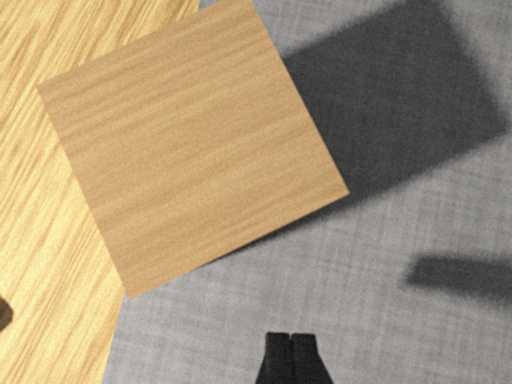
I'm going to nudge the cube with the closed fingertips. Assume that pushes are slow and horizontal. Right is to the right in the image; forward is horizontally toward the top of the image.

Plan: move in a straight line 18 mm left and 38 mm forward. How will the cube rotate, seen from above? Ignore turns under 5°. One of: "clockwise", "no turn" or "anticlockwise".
no turn
